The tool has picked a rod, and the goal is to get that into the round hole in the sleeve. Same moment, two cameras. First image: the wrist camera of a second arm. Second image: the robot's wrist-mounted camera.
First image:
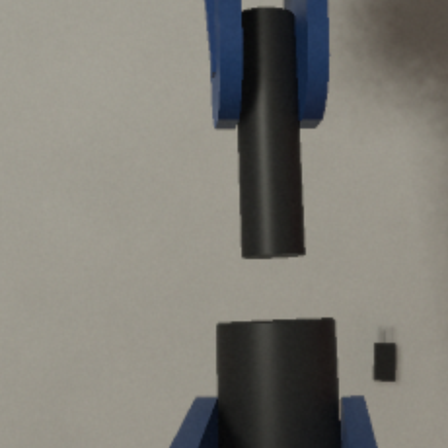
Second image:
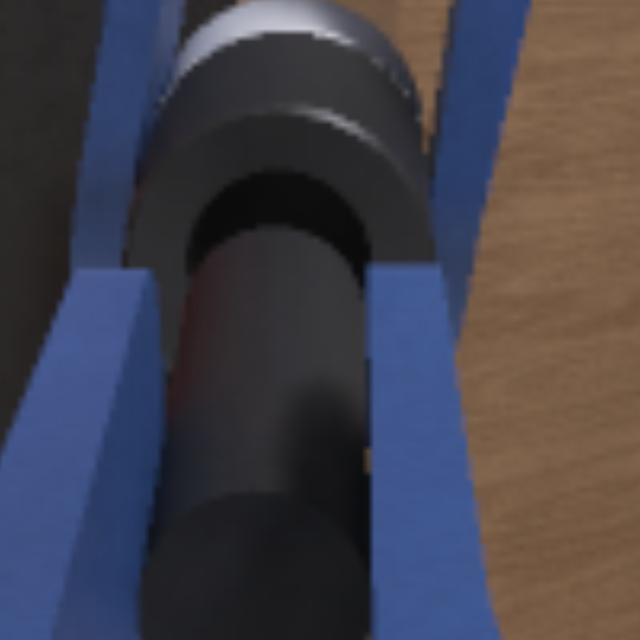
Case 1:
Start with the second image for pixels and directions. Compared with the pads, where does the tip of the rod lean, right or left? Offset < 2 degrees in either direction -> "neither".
neither
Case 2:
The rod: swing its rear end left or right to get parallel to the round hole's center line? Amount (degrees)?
0 degrees
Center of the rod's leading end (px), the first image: (273, 256)
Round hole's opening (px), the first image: (275, 320)
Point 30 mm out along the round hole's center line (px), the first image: (269, 124)
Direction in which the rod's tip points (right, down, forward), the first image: [0.05, 0.98, -0.22]
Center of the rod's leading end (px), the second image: (274, 317)
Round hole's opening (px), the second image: (278, 262)
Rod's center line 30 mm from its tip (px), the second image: (260, 532)
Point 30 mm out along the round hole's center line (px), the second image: (262, 453)
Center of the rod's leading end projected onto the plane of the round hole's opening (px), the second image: (278, 264)
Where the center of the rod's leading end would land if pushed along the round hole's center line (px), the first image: (275, 320)
